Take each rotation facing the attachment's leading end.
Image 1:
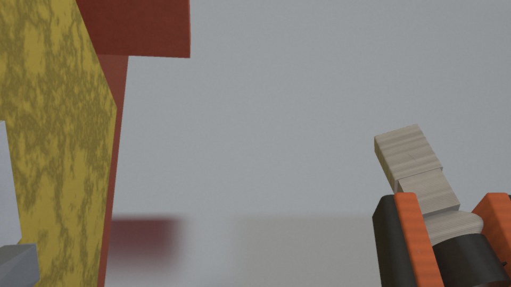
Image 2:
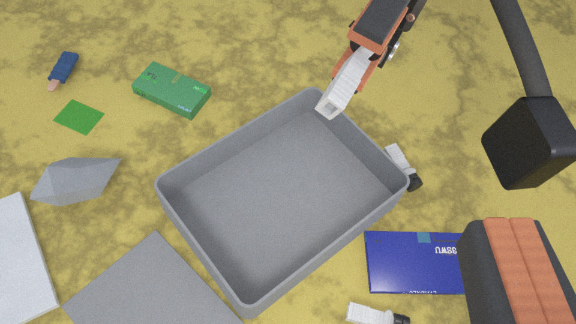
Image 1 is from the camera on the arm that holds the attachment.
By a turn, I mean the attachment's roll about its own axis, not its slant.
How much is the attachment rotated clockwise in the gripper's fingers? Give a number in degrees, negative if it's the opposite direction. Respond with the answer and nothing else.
+15
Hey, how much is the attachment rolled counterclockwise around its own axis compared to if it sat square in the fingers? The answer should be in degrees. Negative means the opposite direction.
-15
